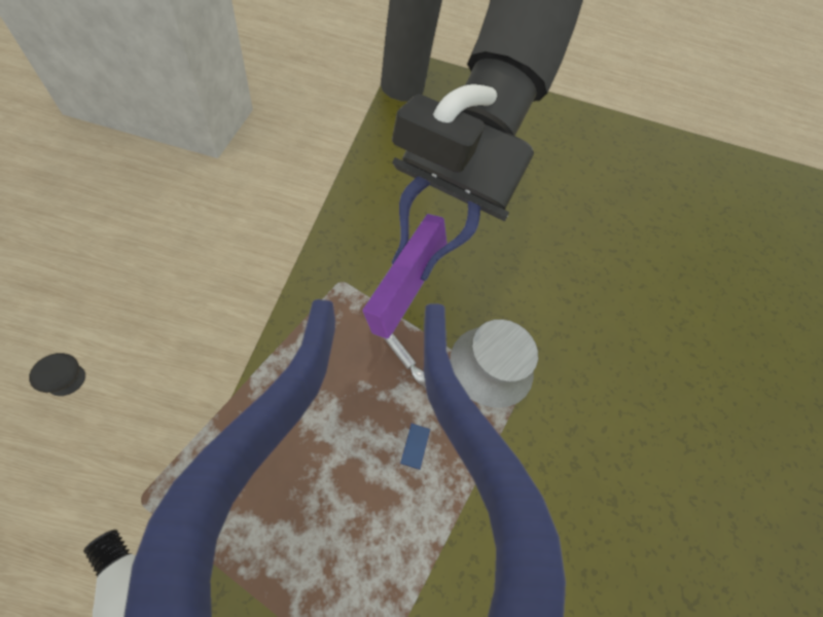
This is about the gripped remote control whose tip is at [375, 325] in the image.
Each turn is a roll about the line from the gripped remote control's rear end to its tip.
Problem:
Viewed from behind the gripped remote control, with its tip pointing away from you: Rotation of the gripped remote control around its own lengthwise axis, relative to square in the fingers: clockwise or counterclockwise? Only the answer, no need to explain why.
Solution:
Clockwise

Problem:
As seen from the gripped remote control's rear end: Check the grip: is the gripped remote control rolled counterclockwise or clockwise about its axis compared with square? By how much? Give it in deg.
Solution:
Clockwise, 18°

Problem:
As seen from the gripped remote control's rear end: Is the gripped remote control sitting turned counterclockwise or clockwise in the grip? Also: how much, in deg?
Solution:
Clockwise, 18°
